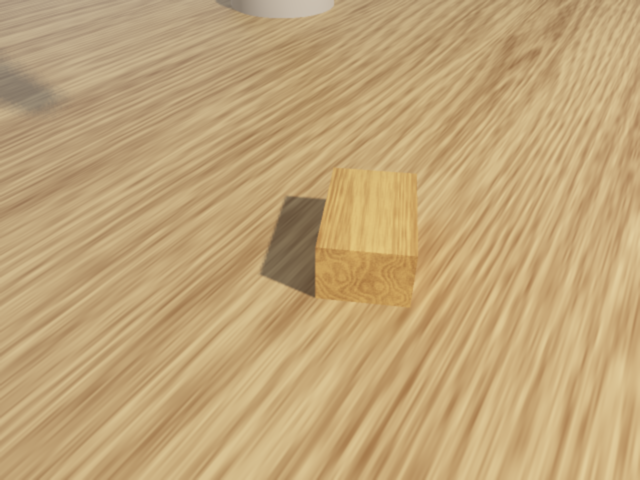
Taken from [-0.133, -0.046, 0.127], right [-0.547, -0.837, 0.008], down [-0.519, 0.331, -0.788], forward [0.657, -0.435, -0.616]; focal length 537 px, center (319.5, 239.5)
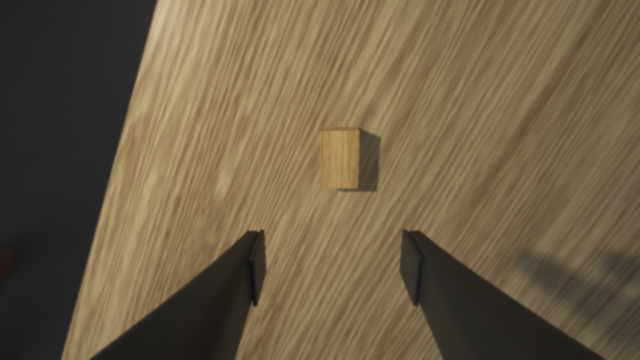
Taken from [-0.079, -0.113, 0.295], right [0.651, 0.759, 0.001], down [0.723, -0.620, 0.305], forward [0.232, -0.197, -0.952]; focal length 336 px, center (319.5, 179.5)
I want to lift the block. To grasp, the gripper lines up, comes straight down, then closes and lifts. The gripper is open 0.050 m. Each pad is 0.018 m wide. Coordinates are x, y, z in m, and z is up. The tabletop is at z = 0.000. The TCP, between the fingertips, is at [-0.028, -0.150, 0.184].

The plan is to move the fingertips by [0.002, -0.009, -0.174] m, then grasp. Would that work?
No.
